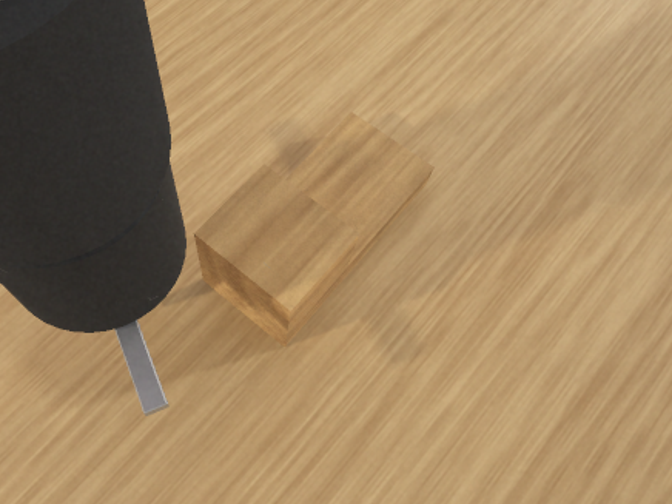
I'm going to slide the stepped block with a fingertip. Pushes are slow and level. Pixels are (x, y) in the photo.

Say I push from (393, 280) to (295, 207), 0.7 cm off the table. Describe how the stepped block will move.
It slides, and turns counterclockwise by about 25° (seen from above).
